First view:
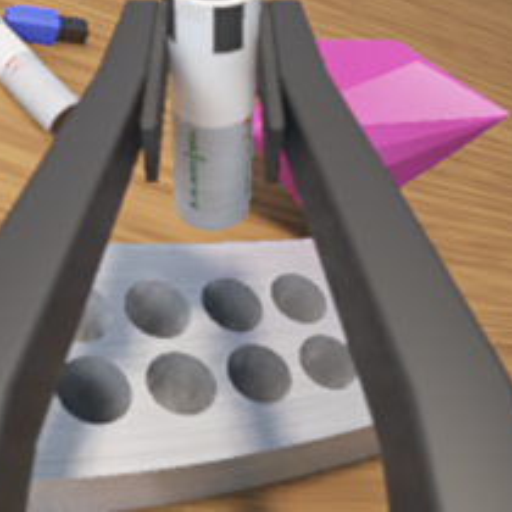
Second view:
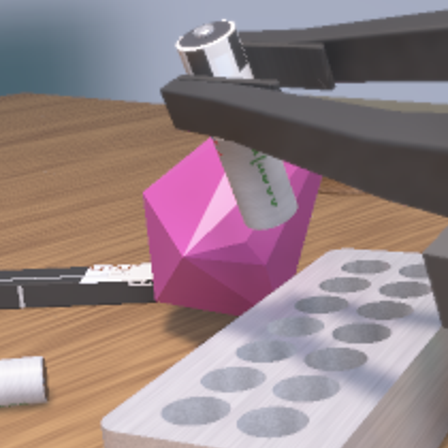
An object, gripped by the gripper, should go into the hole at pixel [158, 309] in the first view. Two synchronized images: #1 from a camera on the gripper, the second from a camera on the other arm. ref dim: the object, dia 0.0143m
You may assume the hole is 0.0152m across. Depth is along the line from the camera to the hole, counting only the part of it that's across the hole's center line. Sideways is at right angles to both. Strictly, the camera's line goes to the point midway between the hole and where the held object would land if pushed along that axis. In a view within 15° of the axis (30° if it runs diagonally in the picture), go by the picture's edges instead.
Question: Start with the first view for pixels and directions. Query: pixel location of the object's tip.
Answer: (211, 204)
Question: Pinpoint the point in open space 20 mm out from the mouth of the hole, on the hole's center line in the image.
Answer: (192, 257)
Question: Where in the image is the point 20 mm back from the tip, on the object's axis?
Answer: (212, 128)
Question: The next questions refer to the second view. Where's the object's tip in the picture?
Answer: (271, 214)
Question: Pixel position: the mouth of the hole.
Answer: (295, 326)
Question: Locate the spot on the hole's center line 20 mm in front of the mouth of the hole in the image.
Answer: (291, 252)
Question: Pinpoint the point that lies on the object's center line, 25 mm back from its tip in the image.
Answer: (239, 129)
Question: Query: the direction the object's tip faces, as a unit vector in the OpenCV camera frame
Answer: [0.31, 0.77, 0.56]
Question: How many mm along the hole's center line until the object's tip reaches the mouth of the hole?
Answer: 29 mm
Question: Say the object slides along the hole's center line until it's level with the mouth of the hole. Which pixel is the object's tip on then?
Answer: (277, 321)
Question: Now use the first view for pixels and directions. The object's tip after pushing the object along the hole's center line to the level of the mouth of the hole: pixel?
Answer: (161, 284)
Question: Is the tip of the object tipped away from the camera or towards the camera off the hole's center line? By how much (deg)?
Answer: 9.1° away
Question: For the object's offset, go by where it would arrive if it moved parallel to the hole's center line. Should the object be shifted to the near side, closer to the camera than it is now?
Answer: Yes
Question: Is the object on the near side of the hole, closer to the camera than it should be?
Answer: No
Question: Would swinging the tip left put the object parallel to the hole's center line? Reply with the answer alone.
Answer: Yes
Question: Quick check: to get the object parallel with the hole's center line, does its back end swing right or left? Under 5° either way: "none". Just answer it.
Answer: Right
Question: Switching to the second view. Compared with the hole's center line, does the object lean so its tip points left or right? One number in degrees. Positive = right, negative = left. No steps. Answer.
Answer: 14.6
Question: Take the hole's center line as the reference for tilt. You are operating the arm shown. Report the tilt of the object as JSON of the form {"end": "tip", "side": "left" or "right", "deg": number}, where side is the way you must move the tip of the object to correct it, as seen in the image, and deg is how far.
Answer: {"end": "tip", "side": "left", "deg": 14.6}
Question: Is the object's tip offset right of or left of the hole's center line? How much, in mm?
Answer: 5 mm left
